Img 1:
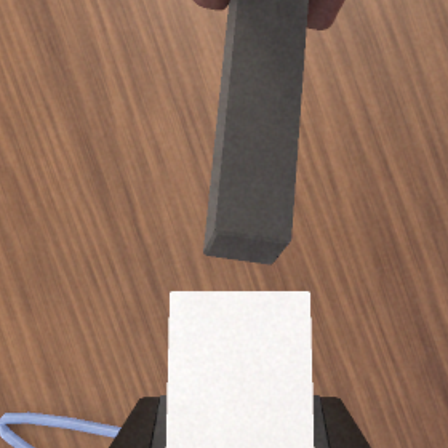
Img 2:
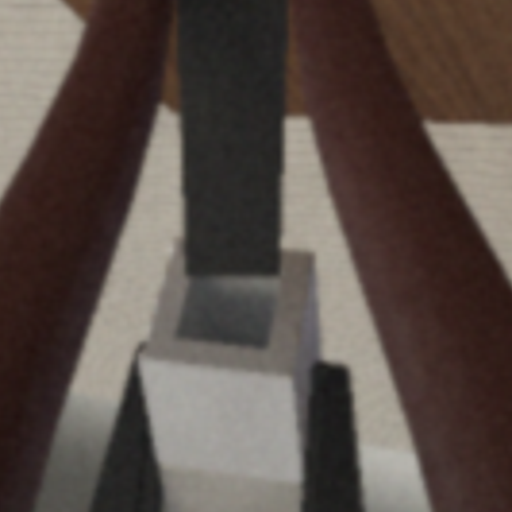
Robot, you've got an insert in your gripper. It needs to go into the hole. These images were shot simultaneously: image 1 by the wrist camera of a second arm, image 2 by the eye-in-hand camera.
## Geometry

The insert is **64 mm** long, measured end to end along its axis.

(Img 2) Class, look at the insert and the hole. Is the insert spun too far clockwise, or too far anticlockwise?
anticlockwise
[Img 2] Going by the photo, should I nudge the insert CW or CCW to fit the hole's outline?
Nudge it 11° CW.
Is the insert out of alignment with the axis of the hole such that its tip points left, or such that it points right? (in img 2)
left
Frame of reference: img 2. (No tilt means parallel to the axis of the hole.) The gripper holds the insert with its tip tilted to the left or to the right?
The tip is tilted to the left.
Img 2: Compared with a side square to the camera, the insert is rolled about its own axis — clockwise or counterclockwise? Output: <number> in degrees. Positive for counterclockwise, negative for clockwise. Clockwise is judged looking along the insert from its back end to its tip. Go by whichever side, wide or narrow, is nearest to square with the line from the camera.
0
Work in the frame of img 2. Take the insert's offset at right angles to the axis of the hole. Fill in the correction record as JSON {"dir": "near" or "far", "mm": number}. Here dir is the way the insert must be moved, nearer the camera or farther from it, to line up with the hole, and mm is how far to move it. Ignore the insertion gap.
{"dir": "near", "mm": 1.6}
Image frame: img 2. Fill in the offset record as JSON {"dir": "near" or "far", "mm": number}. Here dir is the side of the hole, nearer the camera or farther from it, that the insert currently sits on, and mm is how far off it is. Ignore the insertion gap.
{"dir": "far", "mm": 1.6}
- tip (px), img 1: (245, 250)
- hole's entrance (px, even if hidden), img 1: (240, 308)
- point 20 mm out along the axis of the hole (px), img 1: (240, 190)
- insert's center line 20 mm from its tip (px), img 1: (255, 139)
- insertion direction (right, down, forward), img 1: [0.00, 0.97, -0.26]
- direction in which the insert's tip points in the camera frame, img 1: [-0.08, 0.96, -0.26]
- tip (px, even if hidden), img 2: (232, 240)
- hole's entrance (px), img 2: (229, 303)
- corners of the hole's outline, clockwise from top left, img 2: (194, 260), (283, 269), (267, 349), (174, 338)
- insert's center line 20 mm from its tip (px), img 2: (232, 133)
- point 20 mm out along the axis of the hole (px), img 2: (216, 201)
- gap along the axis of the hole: 10.4 mm
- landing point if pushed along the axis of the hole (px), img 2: (238, 291)
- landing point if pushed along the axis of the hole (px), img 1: (245, 311)
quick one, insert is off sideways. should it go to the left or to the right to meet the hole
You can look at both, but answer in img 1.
to the left
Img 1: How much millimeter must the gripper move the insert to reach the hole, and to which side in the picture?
0.9 mm to the left
